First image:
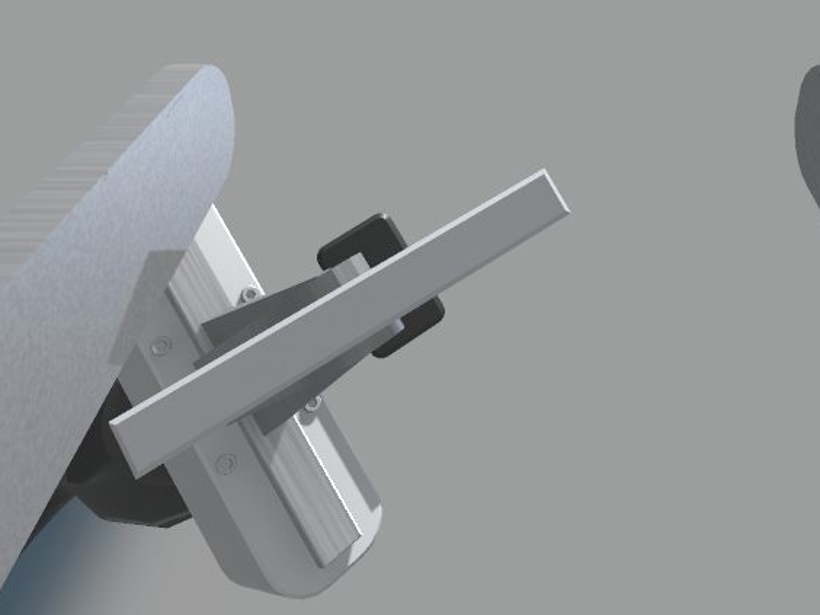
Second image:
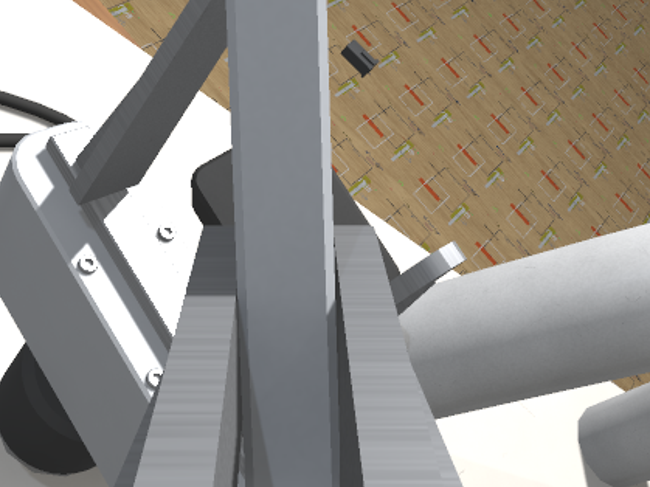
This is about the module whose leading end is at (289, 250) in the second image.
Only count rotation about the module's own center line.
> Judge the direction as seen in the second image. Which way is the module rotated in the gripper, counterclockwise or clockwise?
counterclockwise

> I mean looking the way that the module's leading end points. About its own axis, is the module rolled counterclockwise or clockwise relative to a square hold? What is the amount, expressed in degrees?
2.0 degrees counterclockwise

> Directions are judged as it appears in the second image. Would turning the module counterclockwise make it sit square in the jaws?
no

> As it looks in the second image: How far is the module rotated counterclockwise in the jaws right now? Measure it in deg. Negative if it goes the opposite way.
2.0
